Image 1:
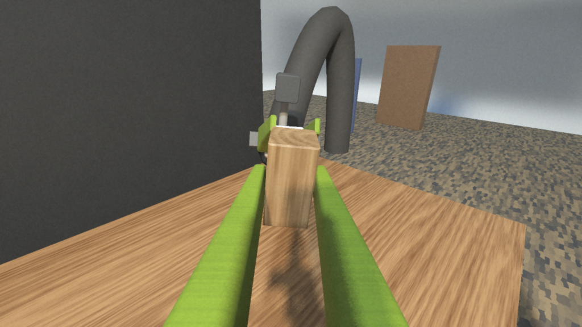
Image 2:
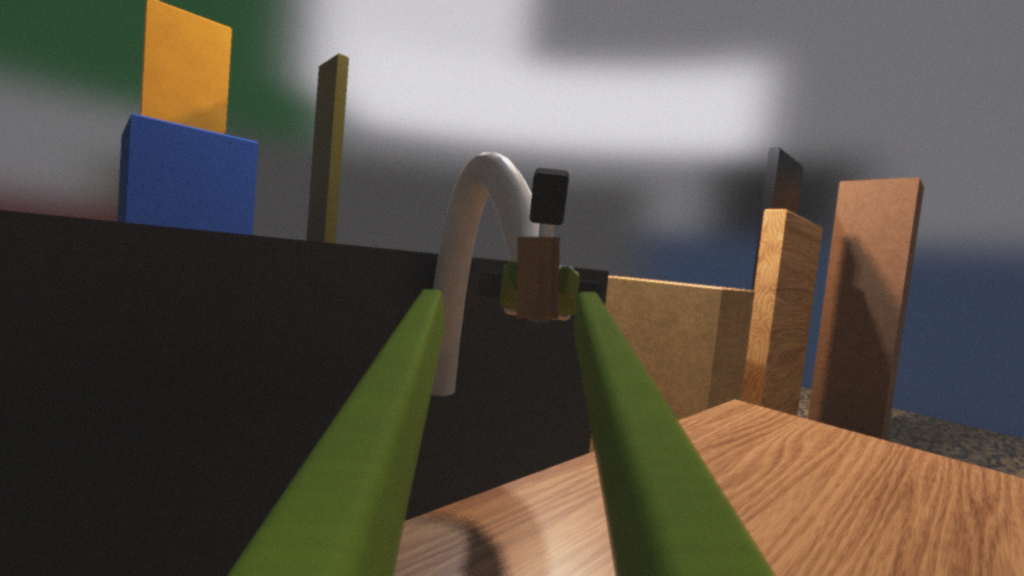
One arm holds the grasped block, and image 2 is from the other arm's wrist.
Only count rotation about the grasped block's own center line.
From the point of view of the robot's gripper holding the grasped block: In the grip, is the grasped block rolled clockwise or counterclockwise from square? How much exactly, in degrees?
Clockwise, 5°
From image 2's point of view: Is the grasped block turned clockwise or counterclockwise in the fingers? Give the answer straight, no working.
Counterclockwise
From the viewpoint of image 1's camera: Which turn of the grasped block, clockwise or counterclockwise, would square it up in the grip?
Counterclockwise
